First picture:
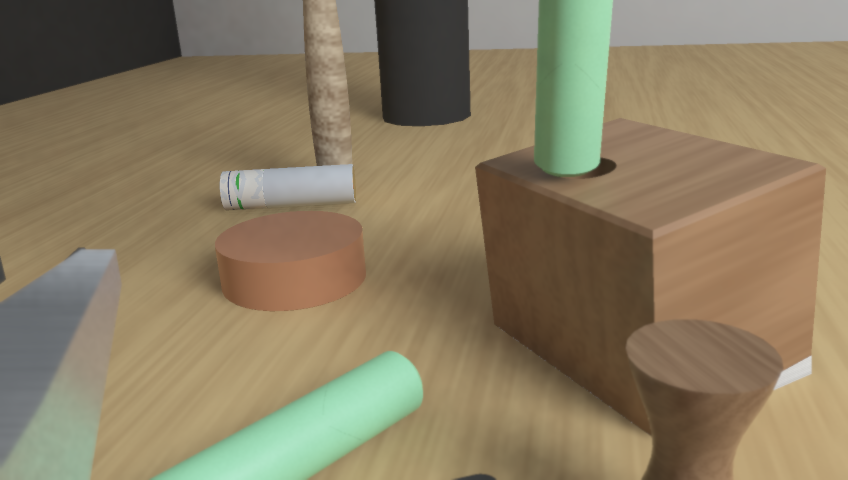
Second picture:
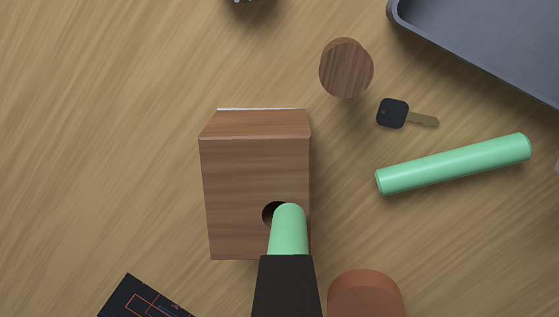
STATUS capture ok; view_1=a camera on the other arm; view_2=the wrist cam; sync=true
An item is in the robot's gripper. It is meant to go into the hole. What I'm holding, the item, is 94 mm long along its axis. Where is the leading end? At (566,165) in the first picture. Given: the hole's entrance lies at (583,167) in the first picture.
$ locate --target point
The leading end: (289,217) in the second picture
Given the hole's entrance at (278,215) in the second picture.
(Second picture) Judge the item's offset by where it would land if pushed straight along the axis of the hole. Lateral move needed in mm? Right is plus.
-6 mm
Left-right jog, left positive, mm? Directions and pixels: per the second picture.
6 mm
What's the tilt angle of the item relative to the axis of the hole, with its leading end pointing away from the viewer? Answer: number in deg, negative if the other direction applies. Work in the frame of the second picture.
9.3
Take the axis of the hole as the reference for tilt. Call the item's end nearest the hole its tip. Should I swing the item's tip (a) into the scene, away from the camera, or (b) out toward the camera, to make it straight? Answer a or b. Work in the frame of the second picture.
b
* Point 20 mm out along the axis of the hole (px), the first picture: (579,101)
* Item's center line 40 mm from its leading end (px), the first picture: (573,29)
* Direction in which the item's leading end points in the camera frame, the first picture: [0.05, 0.85, 0.53]
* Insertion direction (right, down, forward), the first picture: [0.14, 0.90, 0.40]
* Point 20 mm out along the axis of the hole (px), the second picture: (277,234)
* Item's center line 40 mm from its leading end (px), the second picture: (288,248)
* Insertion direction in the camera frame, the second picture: [0.02, -0.36, 0.93]
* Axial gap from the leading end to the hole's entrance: 2 mm
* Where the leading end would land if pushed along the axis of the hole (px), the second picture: (289,215)
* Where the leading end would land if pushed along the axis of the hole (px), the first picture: (566,173)
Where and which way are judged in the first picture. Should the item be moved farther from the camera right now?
Yes
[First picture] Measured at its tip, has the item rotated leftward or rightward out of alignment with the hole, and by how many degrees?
Leftward, 6.5°
